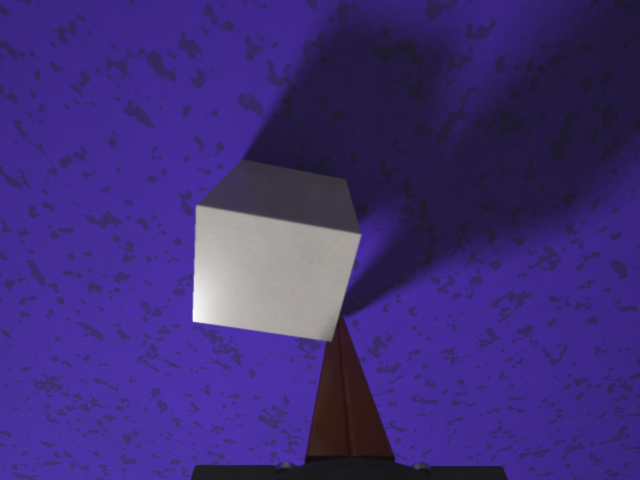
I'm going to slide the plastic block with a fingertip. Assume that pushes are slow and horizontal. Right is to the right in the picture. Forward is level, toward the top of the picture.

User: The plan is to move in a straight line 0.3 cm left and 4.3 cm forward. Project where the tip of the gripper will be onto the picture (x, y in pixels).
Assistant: [332, 240]

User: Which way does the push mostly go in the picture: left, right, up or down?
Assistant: up

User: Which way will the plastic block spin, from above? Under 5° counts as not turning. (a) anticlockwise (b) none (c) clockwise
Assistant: a

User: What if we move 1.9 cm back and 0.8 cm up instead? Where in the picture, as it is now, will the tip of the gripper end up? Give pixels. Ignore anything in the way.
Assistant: [336, 365]
